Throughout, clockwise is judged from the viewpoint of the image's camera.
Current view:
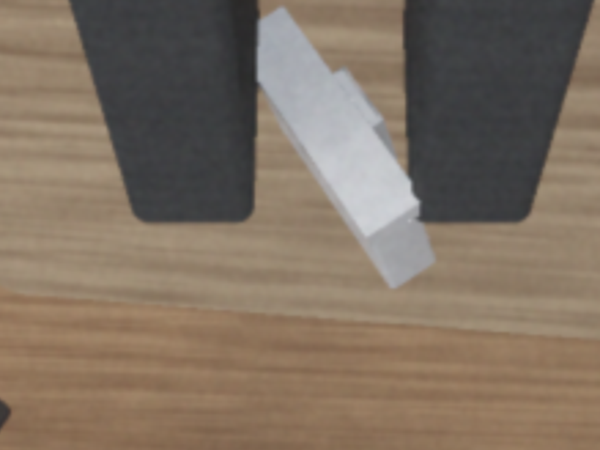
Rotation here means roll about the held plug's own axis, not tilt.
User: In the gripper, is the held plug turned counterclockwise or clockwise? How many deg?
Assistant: Counterclockwise, 32°
